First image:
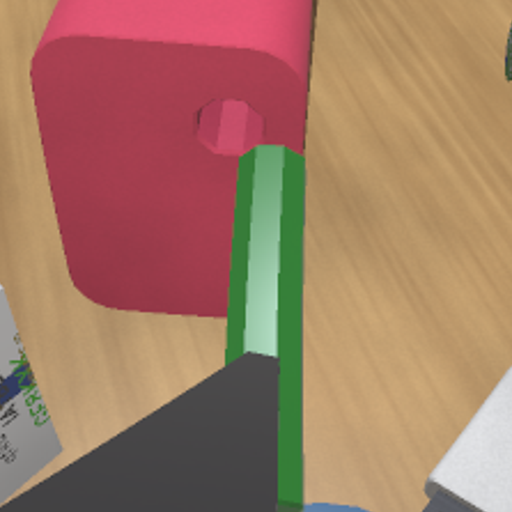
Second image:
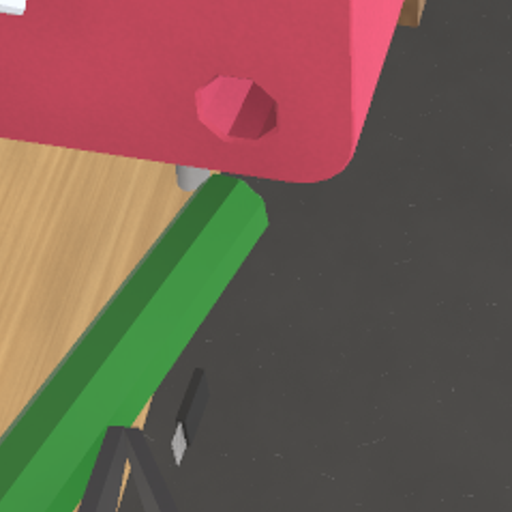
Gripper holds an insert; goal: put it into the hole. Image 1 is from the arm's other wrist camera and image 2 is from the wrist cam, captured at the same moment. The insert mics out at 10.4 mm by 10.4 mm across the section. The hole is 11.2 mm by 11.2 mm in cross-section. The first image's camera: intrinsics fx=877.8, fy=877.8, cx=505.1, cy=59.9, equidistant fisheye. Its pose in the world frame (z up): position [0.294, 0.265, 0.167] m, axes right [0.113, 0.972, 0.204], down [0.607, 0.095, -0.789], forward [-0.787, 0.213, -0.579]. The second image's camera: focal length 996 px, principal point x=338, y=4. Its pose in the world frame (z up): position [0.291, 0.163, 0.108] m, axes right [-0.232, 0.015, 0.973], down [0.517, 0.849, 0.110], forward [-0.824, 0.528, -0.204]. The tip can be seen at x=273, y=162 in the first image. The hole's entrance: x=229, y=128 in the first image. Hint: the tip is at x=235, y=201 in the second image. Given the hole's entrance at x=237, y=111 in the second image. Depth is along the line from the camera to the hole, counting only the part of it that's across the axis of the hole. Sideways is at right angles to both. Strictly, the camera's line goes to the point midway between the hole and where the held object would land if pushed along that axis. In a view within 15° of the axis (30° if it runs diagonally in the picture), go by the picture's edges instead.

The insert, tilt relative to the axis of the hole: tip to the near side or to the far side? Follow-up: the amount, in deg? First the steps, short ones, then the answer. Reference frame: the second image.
If it were straight, the insert would be seen about 49° from end-on
It's seen about 54° from end-on
Its rear end leans 54 - 49 = 5° to the far side, so its tip points to the near side
Final answer: 5 degrees to the near side

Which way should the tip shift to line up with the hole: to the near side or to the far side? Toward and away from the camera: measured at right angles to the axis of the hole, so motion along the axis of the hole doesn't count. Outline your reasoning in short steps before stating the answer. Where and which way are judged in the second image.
The second image: tip at x=235, y=201, hole at x=237, y=111
The first image: tip at x=273, y=162, hole at x=229, y=128
Let g be the gap along the axis, d the offset away from the second image's camera, and s the offset to the right in the second image
s ≈ 5.2 mm
In the second image it looks 11.3 mm out along the axis: 0.7 g + 0.72 d - 0.02 s = 11.3
In the first image it looks 7.6 mm across the axis (right is positive): 0.96 d + 0.3 s = 7.6
Solving: g = 9.8 mm, d = 6.3 mm
Final answer: Near side

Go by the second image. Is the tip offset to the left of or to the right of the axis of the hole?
Right
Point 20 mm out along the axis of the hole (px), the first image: x=218, y=216
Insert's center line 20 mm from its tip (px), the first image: x=267, y=275
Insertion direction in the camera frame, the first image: [-0.14, -0.61, 0.78]
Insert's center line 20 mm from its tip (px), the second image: x=156, y=309
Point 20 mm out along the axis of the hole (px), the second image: x=188, y=210
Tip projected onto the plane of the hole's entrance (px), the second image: x=256, y=154
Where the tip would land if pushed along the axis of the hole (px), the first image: x=276, y=121

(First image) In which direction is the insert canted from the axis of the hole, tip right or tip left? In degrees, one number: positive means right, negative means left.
-1

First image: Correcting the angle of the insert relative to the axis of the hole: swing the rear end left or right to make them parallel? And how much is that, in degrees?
1 degree left

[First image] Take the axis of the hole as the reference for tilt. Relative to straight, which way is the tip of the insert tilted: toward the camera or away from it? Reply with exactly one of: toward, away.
toward
